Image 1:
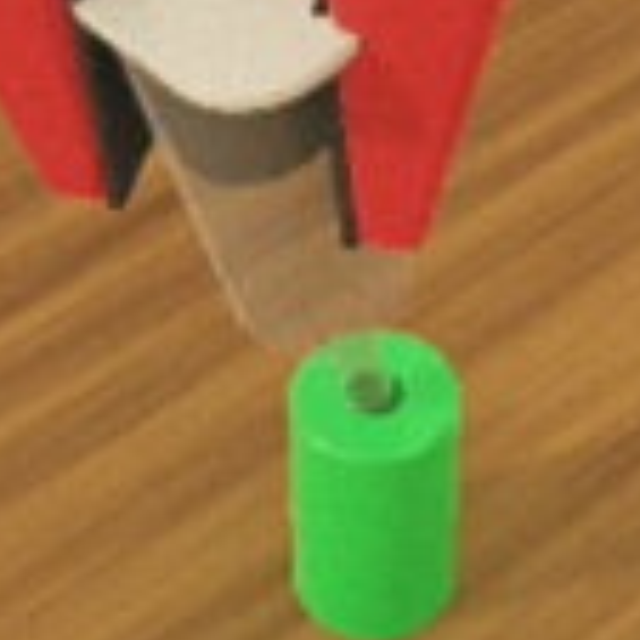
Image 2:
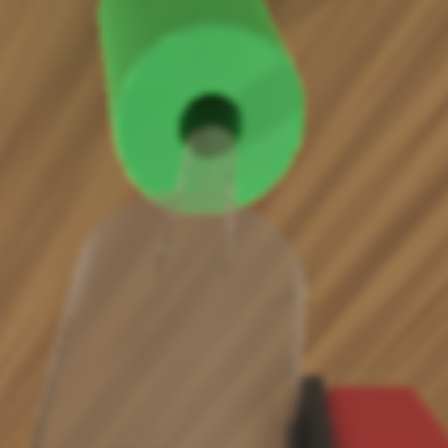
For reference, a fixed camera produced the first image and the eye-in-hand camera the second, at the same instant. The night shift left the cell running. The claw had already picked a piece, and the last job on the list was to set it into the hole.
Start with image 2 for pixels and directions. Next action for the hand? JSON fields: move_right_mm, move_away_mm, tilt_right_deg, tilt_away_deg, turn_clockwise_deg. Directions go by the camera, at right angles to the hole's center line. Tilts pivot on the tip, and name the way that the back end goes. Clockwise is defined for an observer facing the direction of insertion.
{"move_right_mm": 0.5, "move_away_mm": -1.5, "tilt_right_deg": 13, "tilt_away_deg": -4, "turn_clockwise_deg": 0}
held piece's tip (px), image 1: [370, 395]
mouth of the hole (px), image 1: [374, 392]
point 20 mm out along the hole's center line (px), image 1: [375, 255]
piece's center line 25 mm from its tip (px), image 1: [308, 242]
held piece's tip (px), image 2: [211, 150]
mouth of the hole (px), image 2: [210, 126]
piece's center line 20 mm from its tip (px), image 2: [188, 297]
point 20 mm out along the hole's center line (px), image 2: [242, 236]
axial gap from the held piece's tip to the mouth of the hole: 1.4 mm
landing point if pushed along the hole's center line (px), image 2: [209, 143]
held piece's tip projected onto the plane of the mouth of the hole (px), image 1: [370, 404]
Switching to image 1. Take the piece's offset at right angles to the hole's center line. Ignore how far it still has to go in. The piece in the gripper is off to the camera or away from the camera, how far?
To the camera, 1.5 mm.
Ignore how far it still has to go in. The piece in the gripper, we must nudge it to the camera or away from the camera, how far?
Away from the camera, 1.5 mm.
